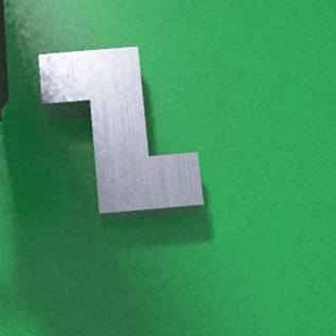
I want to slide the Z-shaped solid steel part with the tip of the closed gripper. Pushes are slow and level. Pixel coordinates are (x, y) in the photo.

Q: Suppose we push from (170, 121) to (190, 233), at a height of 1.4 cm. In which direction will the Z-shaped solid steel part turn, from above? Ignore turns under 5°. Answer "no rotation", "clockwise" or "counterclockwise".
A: clockwise
